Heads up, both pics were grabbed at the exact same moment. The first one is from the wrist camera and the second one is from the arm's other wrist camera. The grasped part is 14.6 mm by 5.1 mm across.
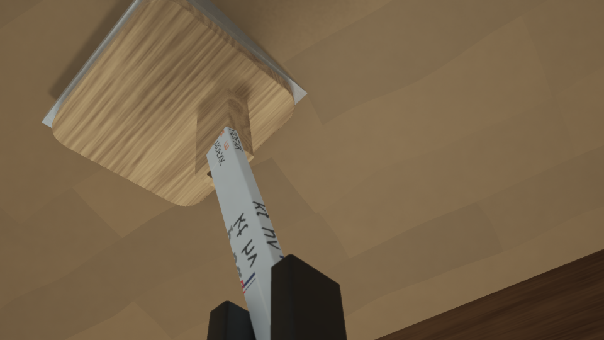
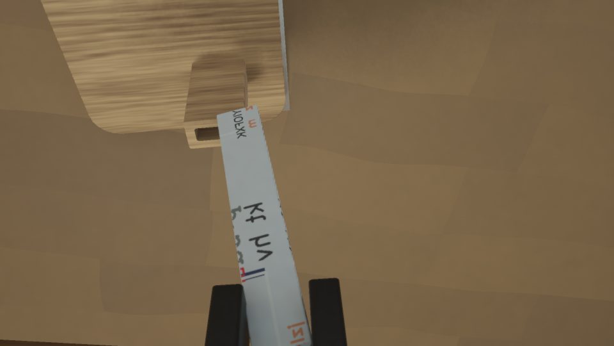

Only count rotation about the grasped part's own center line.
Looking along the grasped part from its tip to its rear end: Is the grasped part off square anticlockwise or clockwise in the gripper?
Clockwise
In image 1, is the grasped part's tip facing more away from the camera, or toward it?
Away
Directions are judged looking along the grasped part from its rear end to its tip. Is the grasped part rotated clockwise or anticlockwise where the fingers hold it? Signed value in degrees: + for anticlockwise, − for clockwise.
7
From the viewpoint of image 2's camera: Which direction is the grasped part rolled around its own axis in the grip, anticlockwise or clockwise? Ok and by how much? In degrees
Anticlockwise, 7 degrees
